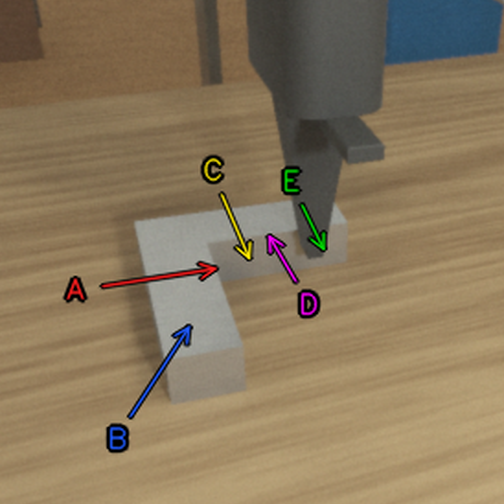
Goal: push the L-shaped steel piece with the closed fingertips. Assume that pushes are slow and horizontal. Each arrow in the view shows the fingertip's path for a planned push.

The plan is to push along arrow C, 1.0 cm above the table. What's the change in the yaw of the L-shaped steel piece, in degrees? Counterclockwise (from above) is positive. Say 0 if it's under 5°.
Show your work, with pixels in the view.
The push goes from [221, 194] to [249, 258].
In the view, it goes mostly down.
The center of mass is at [221, 273].
The push's line passes right of the center of mass.
Pushing down, right of the center of mass, turns it clockwise.
Answer: -9
